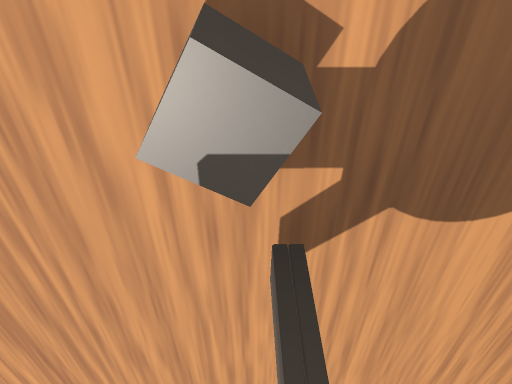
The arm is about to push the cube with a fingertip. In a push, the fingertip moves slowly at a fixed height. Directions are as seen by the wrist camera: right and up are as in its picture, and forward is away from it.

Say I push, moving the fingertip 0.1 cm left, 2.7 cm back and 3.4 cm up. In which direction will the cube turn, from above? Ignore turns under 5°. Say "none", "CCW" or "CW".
CCW
